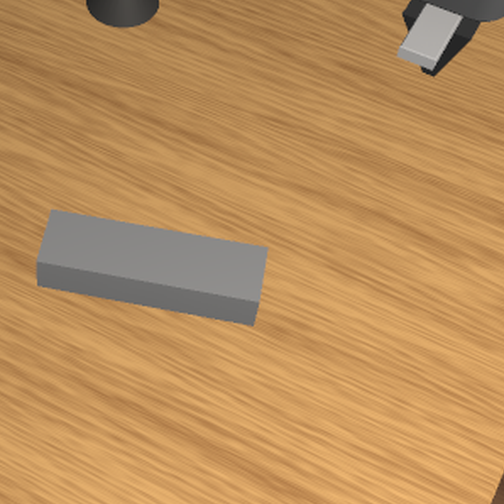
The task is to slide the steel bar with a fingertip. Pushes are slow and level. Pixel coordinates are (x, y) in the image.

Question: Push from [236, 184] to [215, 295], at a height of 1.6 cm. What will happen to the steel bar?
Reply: It slides, and turns clockwise by about 30° (seen from above).
